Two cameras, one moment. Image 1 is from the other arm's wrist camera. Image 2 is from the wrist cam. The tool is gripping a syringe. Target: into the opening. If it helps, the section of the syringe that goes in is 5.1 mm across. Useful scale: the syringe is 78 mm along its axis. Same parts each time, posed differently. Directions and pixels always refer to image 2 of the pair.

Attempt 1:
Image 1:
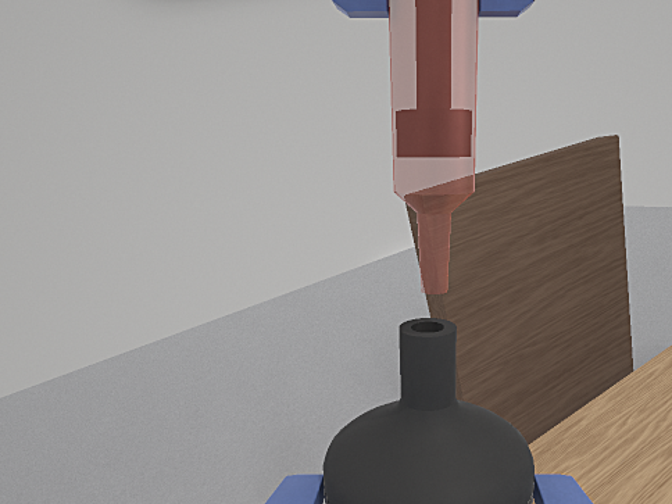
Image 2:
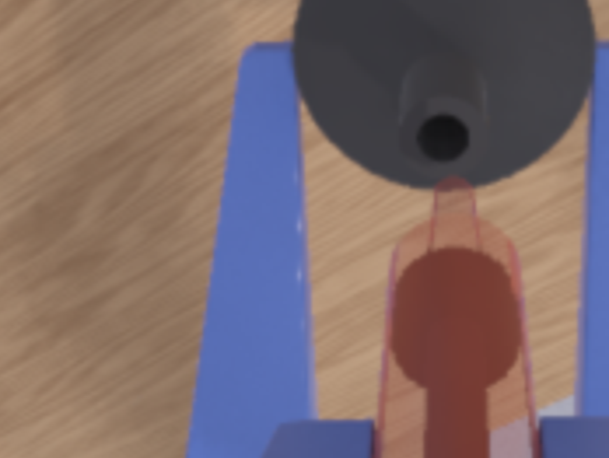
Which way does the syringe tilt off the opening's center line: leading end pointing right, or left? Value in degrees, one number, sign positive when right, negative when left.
0.0
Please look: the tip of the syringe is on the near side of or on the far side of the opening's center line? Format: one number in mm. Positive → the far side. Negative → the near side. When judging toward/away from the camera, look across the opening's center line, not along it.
3.0
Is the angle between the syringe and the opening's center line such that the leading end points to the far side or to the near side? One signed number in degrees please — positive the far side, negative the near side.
0.0
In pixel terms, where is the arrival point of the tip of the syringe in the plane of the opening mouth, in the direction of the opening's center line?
[453, 164]

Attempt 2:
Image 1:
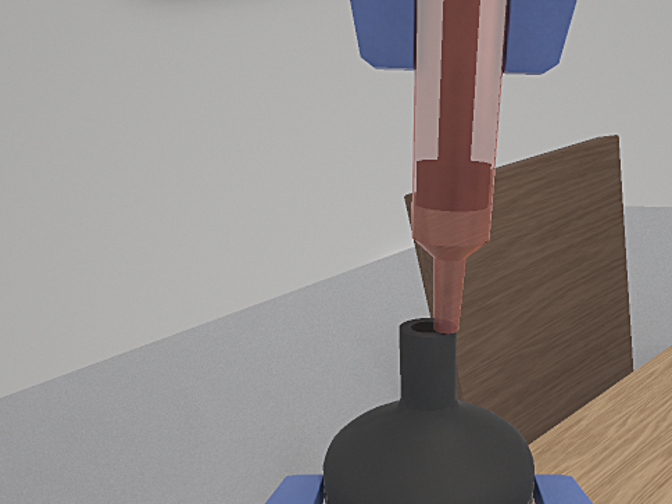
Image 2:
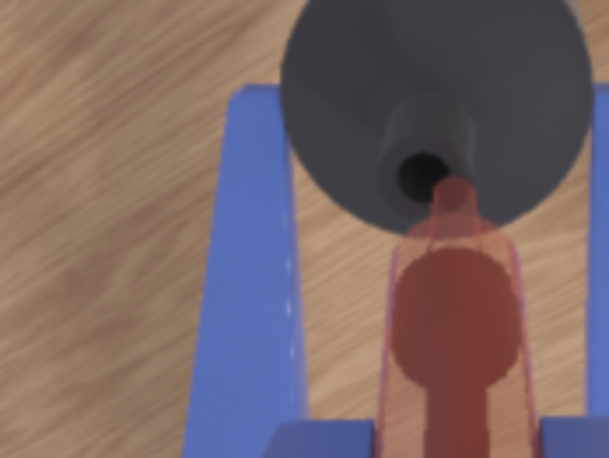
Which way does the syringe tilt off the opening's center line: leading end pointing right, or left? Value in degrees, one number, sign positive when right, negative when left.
-2.5
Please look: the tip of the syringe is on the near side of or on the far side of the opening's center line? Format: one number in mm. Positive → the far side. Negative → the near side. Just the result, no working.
1.3
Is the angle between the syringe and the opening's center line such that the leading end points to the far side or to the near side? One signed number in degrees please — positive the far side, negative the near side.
-3.1
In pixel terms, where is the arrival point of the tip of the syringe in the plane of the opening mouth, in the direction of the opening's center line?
[454, 193]

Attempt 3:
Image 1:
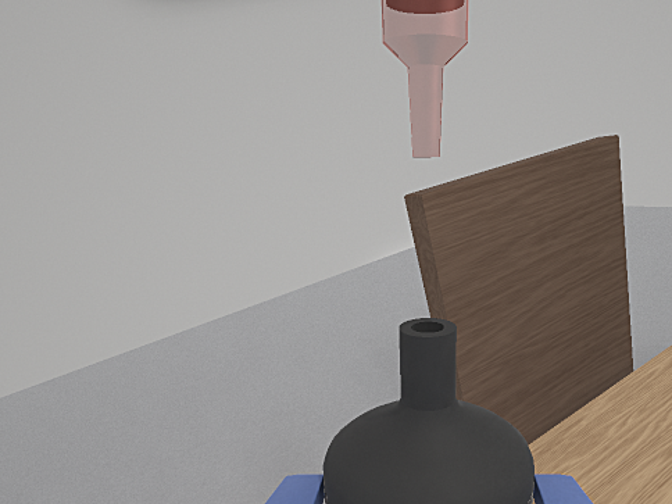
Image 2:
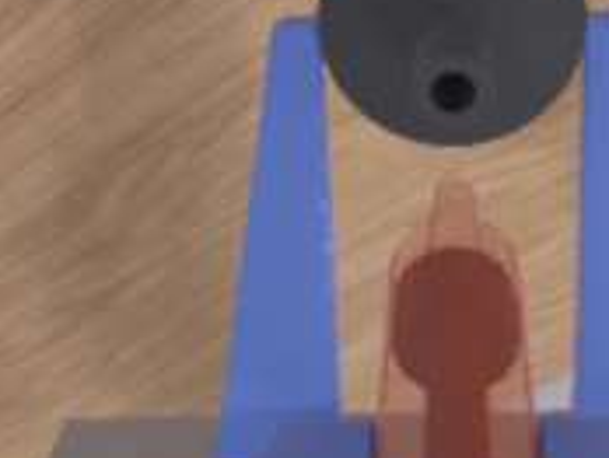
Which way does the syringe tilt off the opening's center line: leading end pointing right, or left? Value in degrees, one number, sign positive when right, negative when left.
0.1
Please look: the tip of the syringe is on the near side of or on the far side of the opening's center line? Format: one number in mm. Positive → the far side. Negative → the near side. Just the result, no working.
0.0
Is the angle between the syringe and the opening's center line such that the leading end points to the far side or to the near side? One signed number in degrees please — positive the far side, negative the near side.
0.0
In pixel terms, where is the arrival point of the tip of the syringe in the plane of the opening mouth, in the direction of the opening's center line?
[452, 92]

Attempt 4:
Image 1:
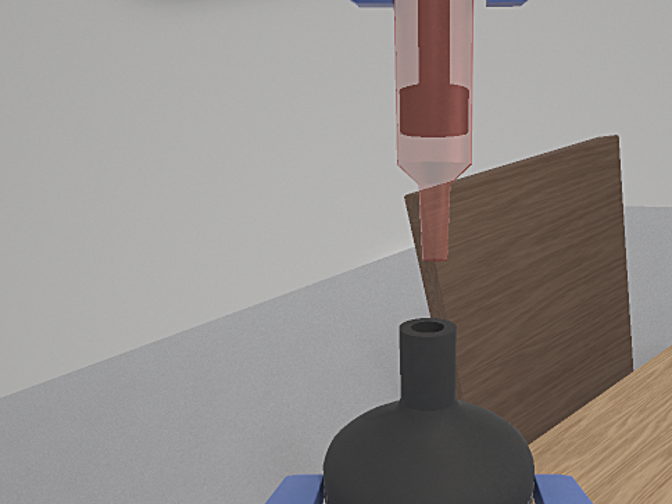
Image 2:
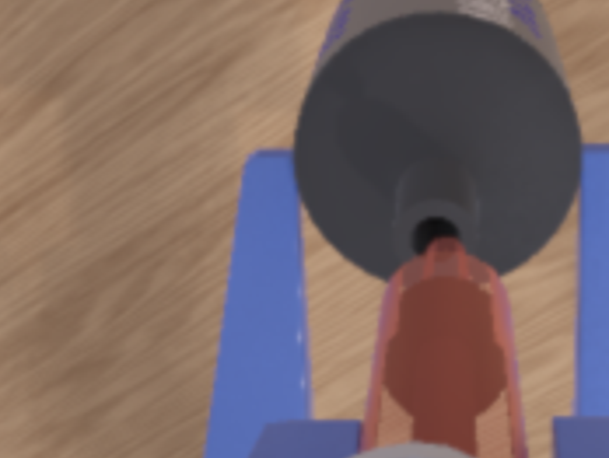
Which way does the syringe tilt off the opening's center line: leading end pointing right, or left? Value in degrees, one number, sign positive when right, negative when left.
0.2
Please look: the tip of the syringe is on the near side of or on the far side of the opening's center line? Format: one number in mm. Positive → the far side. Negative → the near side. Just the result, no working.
-3.0
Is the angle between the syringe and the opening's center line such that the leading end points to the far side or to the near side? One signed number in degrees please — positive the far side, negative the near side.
5.8
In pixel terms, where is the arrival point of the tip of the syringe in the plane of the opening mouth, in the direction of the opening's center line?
[446, 214]

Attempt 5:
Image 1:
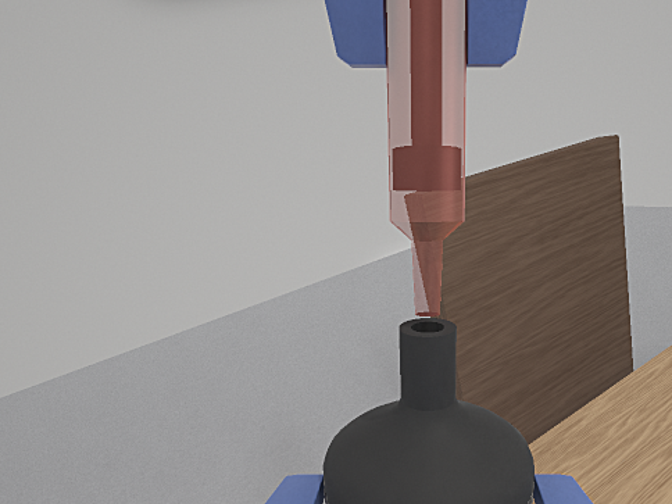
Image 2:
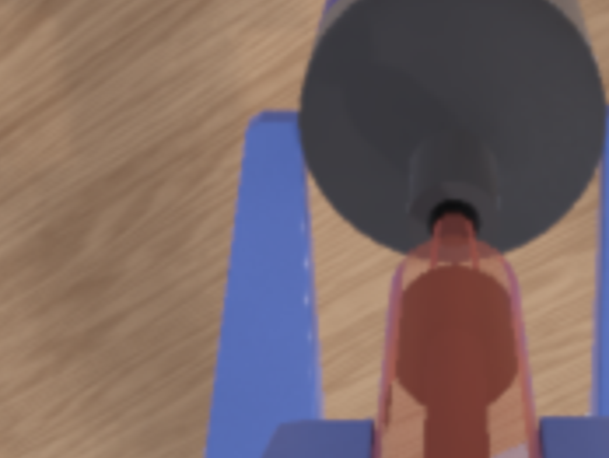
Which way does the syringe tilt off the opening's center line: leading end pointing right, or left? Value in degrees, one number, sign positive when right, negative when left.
-0.1
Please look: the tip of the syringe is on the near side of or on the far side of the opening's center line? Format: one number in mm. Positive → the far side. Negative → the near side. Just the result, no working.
0.0
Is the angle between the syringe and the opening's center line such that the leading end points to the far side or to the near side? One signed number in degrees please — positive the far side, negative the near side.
6.5
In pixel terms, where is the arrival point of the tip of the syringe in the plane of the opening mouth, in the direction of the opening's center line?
[453, 222]

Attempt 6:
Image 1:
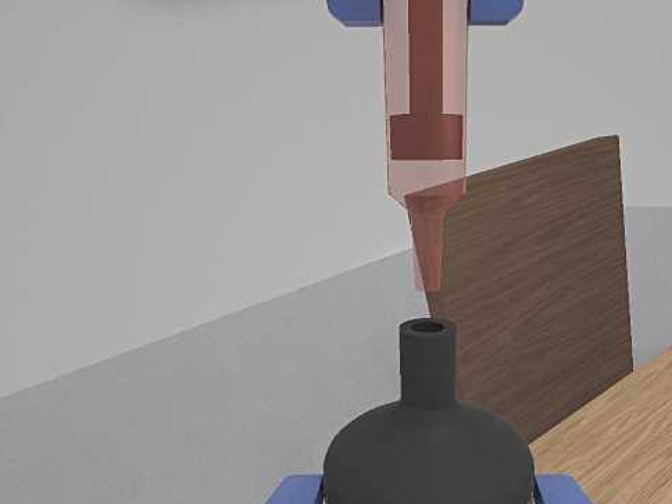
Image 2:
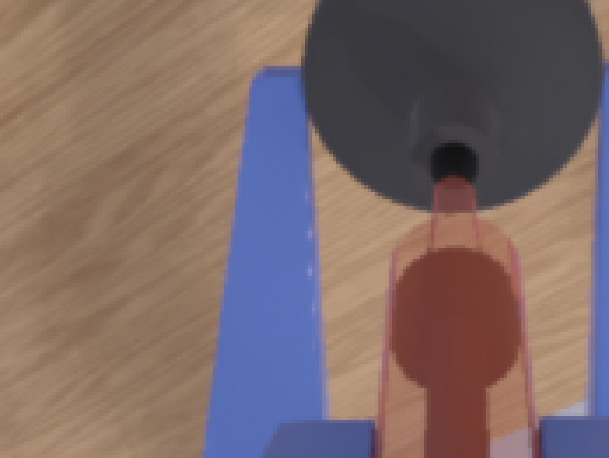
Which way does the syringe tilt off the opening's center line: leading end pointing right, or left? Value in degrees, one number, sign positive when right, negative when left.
0.0
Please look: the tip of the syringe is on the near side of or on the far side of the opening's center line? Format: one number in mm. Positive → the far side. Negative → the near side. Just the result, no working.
0.0
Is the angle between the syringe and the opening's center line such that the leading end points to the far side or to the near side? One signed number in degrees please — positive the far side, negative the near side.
0.0
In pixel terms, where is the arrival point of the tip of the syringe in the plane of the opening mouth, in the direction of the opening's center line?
[453, 165]
